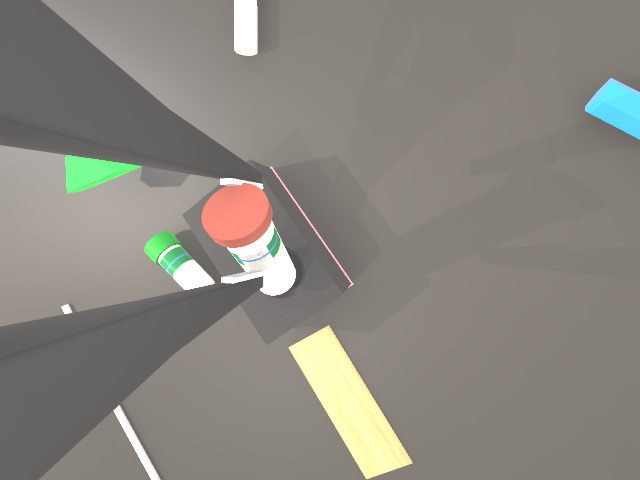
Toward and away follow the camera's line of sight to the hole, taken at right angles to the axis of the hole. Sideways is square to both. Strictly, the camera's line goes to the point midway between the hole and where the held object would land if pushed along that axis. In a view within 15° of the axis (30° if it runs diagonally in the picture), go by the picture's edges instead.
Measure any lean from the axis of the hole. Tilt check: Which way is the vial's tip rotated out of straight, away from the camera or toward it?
The tip is rotated 17° away from the camera.
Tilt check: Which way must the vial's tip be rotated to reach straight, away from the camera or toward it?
The tip must be rotated 17° toward the camera.
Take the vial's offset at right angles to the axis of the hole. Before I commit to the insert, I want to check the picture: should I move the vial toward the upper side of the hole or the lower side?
Move it toward the upper side in the picture.
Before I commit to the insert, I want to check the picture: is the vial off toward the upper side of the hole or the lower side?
It's off toward the lower side in the picture.
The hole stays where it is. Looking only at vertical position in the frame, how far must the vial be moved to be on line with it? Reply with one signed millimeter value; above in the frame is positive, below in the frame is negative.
+1.5 mm
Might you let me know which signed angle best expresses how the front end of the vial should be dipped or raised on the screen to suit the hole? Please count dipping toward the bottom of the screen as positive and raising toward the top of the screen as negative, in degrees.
-28°
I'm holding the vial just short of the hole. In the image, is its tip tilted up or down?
Down
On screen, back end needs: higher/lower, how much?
Lower, 28°
